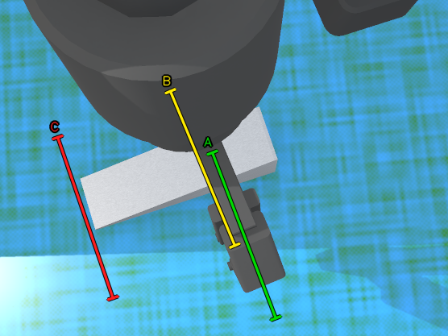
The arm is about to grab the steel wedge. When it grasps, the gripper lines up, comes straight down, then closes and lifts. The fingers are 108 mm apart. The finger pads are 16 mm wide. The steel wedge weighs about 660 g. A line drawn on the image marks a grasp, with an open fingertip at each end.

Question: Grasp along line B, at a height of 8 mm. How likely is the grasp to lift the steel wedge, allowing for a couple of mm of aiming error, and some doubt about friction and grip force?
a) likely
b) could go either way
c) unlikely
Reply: a
